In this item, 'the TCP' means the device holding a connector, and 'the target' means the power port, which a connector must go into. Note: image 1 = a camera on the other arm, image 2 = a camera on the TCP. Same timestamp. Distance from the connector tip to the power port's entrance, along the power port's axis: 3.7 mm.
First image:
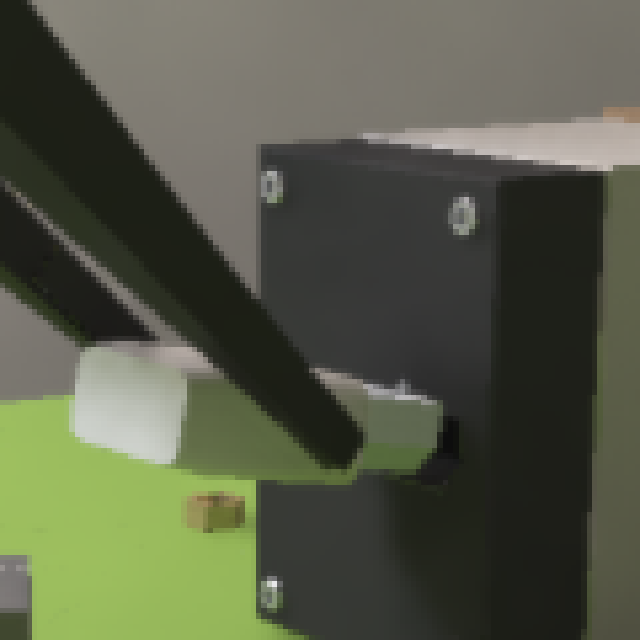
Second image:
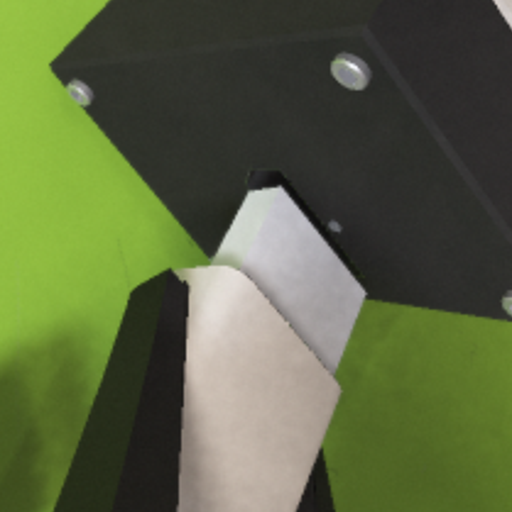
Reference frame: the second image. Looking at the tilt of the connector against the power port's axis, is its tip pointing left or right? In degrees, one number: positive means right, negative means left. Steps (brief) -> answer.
Tip at (298,242)
30 mm back along its center line: (210,431)
If it were straight, that would be at (179,424)
The difference has a component of 29.5 px right
At about 8.11 px/mm, that's 29.5 / 8.11 = 3.6 mm
Its rear end leans asin(3.6 / 30) = 7° that way, so its tip points left
Answer: -7

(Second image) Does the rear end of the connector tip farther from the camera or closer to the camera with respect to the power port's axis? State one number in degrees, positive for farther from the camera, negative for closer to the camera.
-9

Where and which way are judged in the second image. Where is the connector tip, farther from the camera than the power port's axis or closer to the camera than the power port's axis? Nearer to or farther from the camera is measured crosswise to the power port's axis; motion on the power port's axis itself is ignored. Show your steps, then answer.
The second image: tip at (298,242), power port at (298,222)
The first image: tip at (384,425), power port at (404,443)
Let g be the gap along the axis, d the offset away from the second image's camera, and s the offset to the right in the second image
s ≈ 1.6 mm
In the second image it looks 2.4 mm out along the axis: 0.91 g + 0.41 d = 2.4
In the first image it looks -2.9 mm across the axis (down is positive): 0.95 d - 0.32 s = -2.9
Solving: g = 3.8 mm, d = -2.5 mm
Answer: Closer

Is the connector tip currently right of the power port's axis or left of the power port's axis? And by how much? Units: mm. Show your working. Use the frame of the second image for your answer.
Tip at (298,242), power port at (298,222)
Gap along the axis ≈ 3.7 mm
Pushed straight in, it lands at (311,222)
Its miss has a component of 11.1 px right
Scale that way ≈ 6.89 px/mm
Offset = 11.1 / 6.89 = 1.6 mm
Answer: 1.6 mm right

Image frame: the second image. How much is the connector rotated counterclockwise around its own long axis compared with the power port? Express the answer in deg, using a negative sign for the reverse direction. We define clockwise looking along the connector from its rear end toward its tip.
0

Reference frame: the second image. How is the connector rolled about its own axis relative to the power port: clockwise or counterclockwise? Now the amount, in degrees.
0°
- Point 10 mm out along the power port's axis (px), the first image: (350,452)
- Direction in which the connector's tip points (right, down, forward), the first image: [0.73, 0.01, 0.68]
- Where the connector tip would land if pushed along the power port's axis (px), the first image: (403,422)
